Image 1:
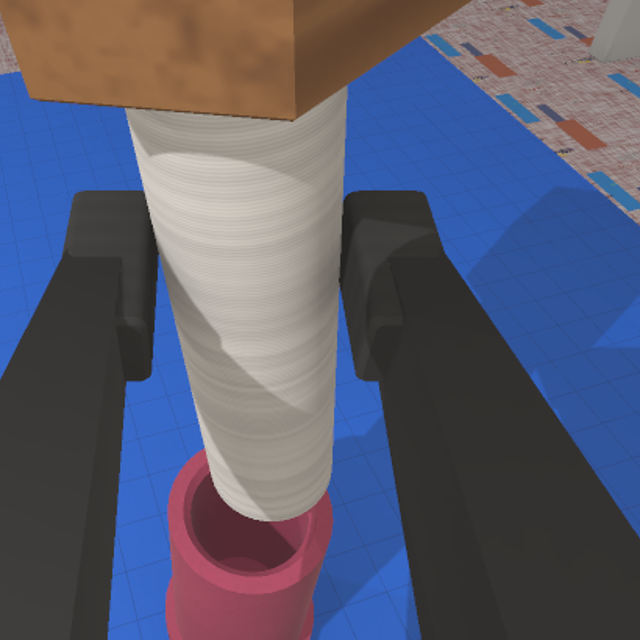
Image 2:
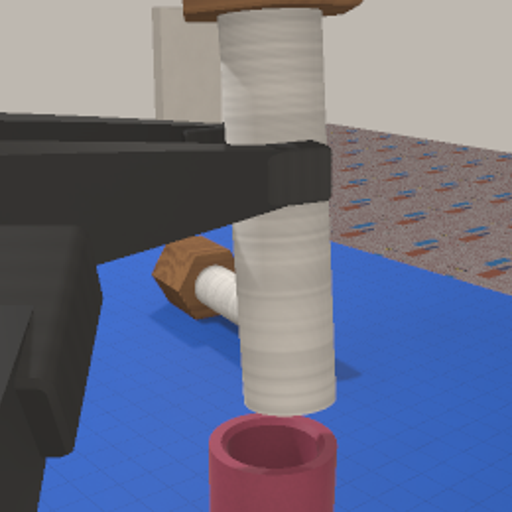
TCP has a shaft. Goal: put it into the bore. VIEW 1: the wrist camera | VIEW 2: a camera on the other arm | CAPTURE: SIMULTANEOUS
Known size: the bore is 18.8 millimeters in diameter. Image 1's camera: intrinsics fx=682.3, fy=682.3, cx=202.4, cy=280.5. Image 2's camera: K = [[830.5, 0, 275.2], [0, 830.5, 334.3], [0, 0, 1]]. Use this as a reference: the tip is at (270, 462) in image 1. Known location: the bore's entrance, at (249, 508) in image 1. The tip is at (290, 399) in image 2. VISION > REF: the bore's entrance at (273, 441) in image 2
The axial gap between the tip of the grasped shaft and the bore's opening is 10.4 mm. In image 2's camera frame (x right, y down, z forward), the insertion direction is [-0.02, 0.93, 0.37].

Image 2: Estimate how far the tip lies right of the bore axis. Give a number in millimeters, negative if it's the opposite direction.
3.2

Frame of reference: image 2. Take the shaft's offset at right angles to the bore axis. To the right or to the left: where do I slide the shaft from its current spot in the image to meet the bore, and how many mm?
To the left, 3.2 mm

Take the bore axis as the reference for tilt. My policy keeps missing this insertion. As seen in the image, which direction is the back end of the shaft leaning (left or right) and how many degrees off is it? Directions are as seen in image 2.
Left, 4 degrees

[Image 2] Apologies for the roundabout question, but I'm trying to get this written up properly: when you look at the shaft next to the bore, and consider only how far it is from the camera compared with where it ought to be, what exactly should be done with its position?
Move it farther from the camera

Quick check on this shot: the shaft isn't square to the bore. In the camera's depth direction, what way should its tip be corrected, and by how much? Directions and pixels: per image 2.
Away from the camera, 6°

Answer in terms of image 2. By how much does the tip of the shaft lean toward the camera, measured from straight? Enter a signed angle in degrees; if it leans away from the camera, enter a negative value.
6°
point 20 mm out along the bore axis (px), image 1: (257, 441)
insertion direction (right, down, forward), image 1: [0.00, 0.70, 0.72]
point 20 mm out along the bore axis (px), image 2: (275, 350)
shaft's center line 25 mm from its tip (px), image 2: (283, 274)
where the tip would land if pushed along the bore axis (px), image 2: (288, 445)
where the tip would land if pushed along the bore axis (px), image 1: (265, 495)

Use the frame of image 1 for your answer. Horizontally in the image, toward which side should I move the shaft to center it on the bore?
The left.

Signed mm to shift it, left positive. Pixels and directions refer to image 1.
2.2 mm
